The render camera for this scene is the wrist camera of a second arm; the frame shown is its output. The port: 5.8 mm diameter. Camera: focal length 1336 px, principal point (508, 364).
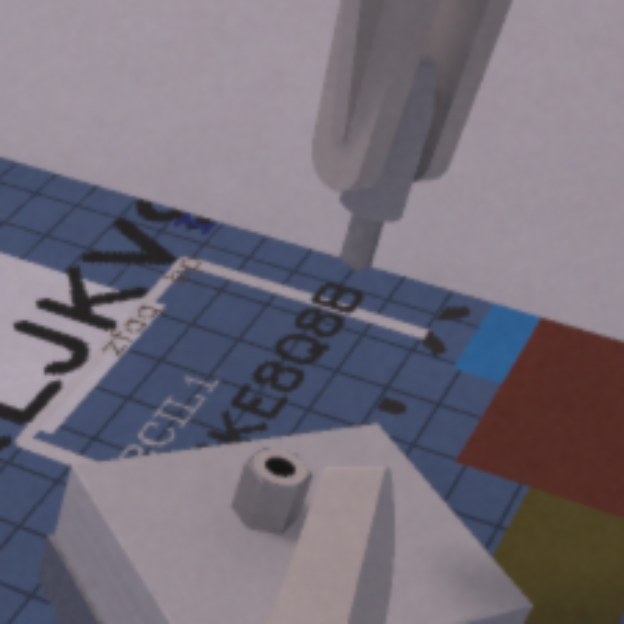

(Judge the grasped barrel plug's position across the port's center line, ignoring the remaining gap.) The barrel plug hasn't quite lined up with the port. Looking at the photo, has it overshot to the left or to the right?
It has overshot to the right.

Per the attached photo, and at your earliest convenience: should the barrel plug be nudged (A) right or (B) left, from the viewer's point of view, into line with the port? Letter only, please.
B

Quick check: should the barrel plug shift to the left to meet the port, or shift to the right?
It should shift to the left.
